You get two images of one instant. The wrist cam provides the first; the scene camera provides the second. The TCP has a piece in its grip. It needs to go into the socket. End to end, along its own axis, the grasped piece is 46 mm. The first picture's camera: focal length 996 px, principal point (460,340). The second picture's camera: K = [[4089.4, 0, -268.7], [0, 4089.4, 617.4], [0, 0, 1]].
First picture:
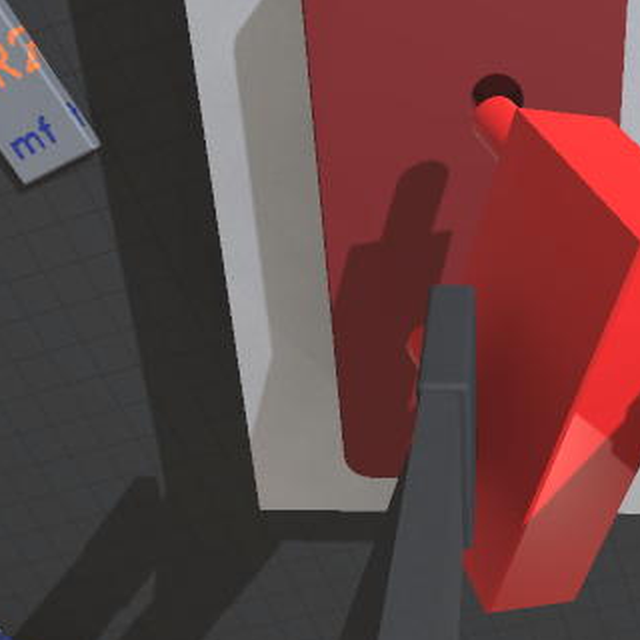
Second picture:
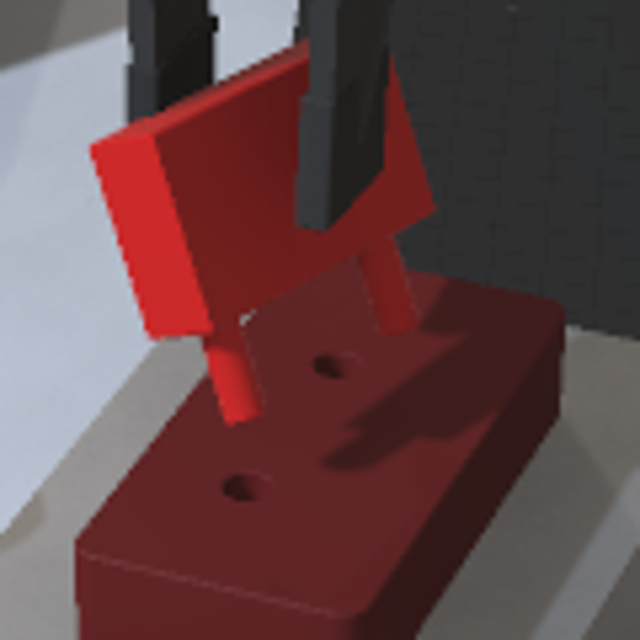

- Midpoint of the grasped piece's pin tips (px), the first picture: (456,235)
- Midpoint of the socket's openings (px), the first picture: (496,219)
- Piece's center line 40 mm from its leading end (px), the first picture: (579,414)
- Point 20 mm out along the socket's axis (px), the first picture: (495,273)
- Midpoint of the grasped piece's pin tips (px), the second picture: (325,374)
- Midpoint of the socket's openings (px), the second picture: (293,424)
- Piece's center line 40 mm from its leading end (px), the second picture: (248,121)
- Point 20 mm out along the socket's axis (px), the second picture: (296,312)
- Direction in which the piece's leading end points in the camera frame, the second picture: [0.32, 0.92, 0.23]
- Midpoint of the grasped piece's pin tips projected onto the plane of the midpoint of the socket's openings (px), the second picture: (323,439)
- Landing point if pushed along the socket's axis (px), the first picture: (460,206)

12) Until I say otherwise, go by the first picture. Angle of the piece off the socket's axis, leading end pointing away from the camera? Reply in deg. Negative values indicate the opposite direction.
-10

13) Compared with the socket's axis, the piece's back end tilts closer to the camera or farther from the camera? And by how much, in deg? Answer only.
Farther, 10°

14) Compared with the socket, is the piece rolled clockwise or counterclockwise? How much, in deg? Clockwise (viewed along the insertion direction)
Clockwise, 16°

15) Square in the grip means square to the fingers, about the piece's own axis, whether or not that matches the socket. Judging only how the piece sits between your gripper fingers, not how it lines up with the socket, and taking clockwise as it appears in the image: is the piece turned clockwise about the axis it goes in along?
Yes

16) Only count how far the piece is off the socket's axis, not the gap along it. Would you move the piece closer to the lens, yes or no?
No

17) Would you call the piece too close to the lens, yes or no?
Yes

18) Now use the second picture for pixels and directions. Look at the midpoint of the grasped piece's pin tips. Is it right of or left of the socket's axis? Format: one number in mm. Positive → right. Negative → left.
+5

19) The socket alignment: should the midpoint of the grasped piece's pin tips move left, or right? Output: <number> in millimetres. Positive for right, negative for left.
-5

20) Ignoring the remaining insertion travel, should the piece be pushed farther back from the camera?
Yes.

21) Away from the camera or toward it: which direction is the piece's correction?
Away from the camera.
